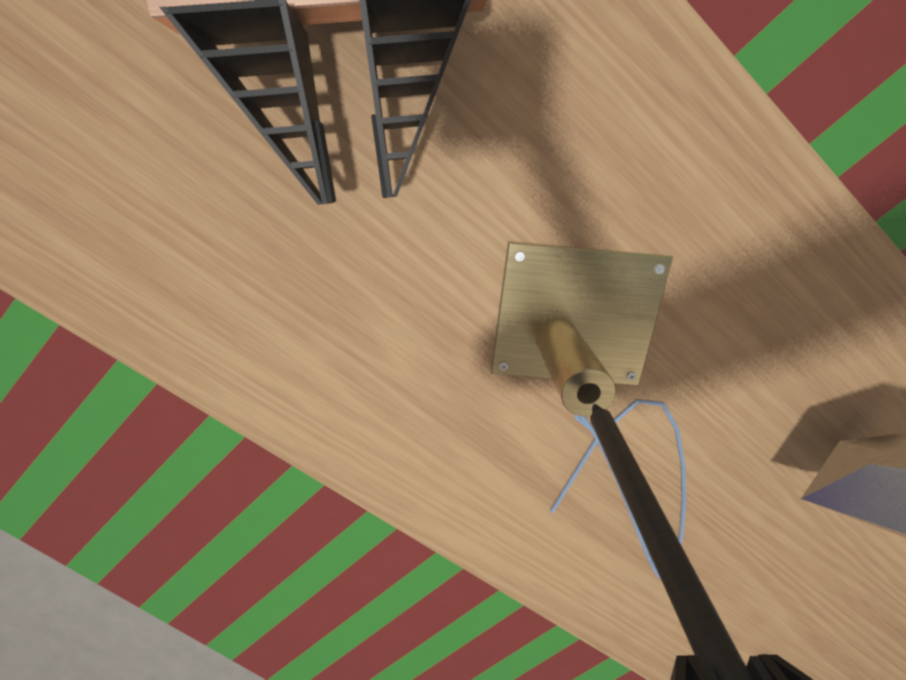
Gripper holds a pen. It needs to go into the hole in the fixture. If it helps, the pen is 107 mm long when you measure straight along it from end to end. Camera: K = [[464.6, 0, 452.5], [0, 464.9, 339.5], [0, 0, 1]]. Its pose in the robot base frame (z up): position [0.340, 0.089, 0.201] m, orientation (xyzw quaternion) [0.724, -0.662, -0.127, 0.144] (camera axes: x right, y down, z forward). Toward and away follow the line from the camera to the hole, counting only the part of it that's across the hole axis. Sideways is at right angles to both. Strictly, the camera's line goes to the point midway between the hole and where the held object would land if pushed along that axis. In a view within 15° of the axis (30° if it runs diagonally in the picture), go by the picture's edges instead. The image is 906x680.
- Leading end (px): x=593, y=403
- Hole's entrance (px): x=588, y=393
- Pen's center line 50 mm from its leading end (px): x=644, y=507
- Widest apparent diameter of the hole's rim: 25 px
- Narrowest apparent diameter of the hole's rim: 21 px
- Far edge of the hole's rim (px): x=593, y=402
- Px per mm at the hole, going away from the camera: 2.4
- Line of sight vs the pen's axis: 34 degrees
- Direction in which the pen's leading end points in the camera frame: [0.02, -0.39, 0.92]
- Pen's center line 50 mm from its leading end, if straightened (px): x=651, y=504
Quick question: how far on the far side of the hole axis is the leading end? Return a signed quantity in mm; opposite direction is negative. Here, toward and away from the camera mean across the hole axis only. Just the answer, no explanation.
+1
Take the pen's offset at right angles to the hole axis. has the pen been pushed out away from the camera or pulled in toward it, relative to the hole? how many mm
pushed out away from the camera, 1 mm
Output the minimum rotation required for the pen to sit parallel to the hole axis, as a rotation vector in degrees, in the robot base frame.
[2, 1, 0]
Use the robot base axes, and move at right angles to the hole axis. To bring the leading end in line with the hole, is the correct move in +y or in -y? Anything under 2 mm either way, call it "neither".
neither
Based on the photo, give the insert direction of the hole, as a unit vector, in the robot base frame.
[0.00, 0.00, -1.00]
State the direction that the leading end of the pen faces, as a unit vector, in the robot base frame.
[0.02, -0.03, -1.00]
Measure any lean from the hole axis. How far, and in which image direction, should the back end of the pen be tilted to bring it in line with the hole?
2° to the right
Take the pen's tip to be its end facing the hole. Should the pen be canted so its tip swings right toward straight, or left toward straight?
Left
